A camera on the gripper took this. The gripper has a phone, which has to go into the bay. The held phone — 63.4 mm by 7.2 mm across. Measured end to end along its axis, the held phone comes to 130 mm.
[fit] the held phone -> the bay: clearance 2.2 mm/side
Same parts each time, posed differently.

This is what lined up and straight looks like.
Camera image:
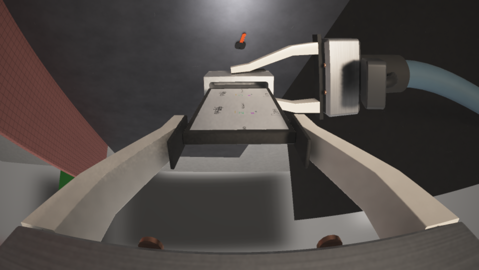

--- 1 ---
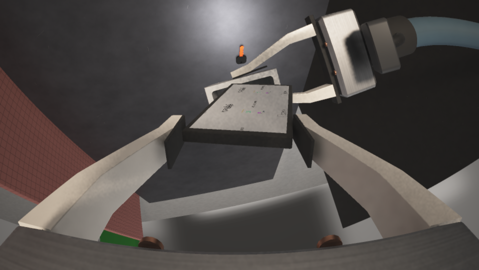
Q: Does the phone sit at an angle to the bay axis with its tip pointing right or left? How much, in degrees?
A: 9.7° right
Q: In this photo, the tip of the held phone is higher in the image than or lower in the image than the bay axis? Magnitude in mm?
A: 2.2 mm higher
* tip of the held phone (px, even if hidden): [261, 87]
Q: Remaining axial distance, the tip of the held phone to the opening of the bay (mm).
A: Unclear from nearly end-on: about 0 to 28 mm. A side view would help.

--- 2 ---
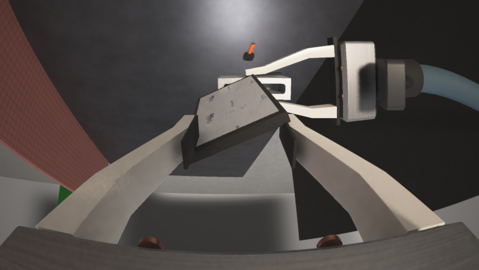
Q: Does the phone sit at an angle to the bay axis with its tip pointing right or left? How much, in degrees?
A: 4.8° left
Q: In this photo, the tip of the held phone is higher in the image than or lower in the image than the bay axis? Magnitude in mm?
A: 1.0 mm higher
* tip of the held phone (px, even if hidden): [226, 88]
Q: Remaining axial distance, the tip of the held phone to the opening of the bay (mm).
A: Unclear from nearly end-on: about 3 to 31 mm. A side view would help.

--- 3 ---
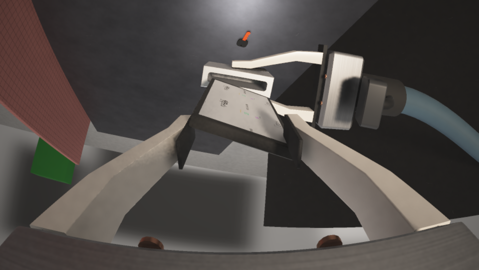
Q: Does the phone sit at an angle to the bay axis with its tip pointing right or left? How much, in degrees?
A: 0.4° left
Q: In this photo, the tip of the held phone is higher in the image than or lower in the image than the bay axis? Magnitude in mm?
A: 5.9 mm lower
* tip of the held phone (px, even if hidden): [239, 90]
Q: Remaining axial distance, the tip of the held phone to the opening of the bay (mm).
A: Unclear from nearly end-on: about 13 to 42 mm. A side view would help.

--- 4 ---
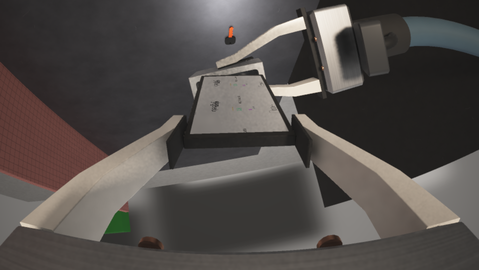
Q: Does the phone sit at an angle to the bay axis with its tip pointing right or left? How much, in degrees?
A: 3.2° left
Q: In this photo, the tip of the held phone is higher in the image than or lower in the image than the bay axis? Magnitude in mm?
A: 3.8 mm higher
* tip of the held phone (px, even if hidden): [232, 78]
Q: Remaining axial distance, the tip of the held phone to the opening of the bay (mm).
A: Unclear from nearly end-on: about 0 to 26 mm. A side view would help.

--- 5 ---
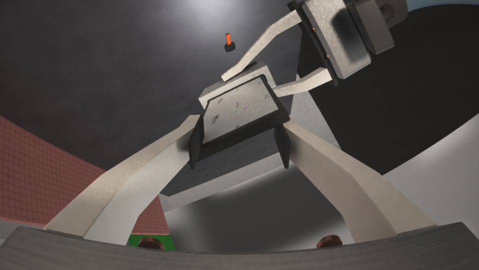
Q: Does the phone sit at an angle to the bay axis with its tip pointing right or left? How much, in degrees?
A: 0.1° left
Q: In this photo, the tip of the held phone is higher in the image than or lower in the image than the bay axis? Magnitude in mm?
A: 1.0 mm higher
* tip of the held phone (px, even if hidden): [236, 91]
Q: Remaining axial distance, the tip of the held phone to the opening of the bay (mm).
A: Unclear from nearly end-on: about 0 to 19 mm. A side view would help.

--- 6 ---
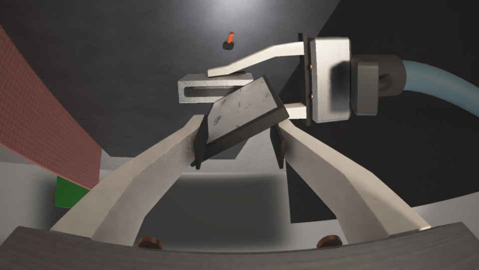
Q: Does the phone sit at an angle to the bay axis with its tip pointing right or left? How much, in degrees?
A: 1.4° right
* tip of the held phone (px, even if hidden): [239, 91]
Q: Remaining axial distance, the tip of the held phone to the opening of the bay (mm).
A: Unclear from nearly end-on: about 0 to 21 mm. A side view would help.

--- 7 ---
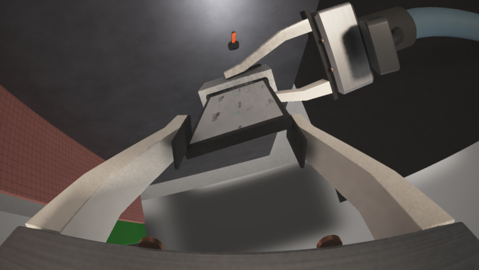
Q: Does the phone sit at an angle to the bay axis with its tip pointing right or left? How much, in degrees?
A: 0.0°
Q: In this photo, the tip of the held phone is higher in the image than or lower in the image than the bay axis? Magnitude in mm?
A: 0.3 mm lower
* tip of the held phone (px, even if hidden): [237, 91]
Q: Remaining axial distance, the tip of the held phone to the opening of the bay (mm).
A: Unclear from nearly end-on: about 0 to 18 mm. A side view would help.
